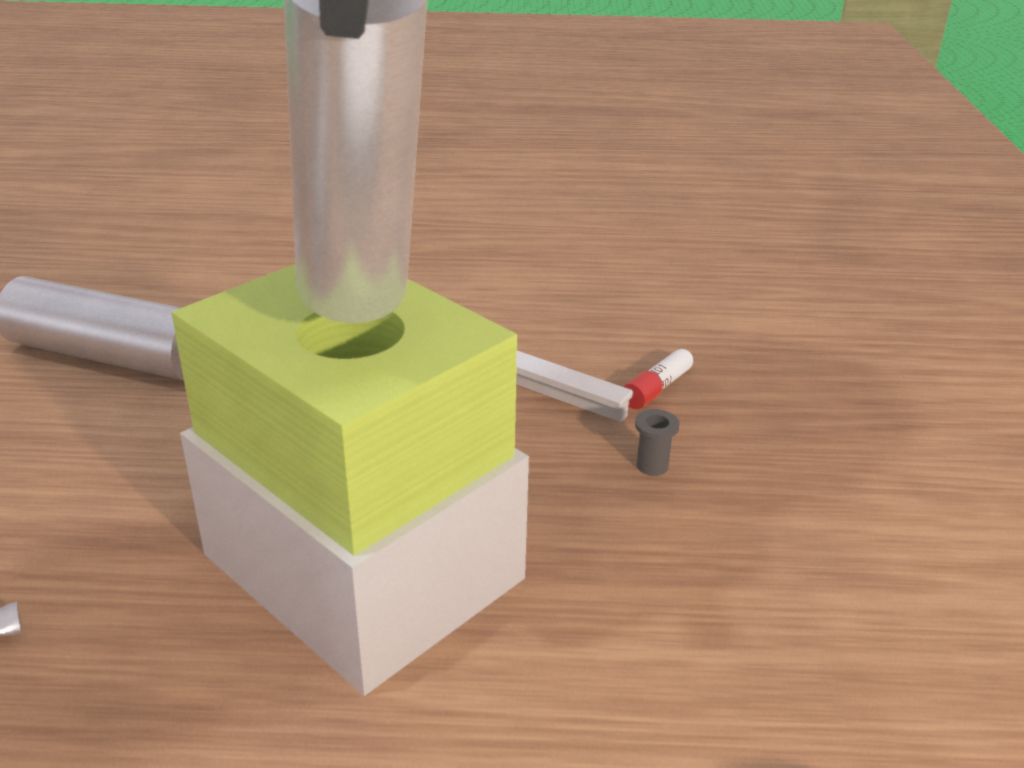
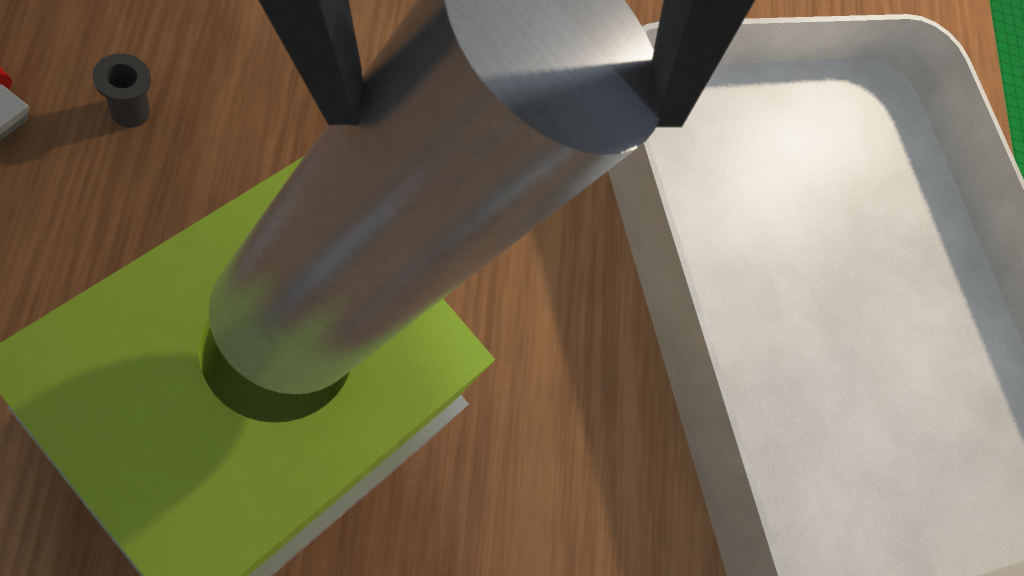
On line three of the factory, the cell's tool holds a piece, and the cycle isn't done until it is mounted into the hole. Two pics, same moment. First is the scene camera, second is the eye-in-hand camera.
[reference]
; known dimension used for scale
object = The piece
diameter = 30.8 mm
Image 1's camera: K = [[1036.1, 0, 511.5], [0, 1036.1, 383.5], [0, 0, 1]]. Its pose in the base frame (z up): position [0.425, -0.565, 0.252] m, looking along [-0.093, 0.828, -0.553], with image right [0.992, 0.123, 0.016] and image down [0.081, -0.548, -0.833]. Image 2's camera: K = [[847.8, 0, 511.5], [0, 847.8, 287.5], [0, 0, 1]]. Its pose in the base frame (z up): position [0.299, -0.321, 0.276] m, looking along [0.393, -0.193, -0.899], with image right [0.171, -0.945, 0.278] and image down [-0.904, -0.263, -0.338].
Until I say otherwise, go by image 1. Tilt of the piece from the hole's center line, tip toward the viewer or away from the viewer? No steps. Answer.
away
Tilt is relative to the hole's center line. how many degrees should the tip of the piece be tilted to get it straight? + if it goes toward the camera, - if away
+17°
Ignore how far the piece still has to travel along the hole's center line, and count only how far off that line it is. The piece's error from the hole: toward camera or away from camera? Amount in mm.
Toward camera, 1.7 mm.
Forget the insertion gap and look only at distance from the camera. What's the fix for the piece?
Move it away from the camera.
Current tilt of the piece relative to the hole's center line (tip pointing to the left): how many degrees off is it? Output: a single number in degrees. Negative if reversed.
4
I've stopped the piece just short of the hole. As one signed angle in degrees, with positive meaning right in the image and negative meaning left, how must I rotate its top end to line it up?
-4°
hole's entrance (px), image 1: (350, 330)
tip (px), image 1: (352, 282)
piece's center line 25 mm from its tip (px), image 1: (353, 215)
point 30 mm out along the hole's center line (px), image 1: (342, 236)
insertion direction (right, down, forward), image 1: [-0.02, 0.83, 0.55]
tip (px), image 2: (289, 317)
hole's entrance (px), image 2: (278, 348)
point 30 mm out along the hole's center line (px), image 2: (283, 302)
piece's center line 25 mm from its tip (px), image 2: (339, 266)
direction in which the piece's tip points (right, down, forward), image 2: [-0.54, 0.38, 0.75]
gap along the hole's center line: 16.3 mm
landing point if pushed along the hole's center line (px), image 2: (286, 341)
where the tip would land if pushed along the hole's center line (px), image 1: (355, 332)
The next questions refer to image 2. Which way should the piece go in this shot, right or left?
It should go left.
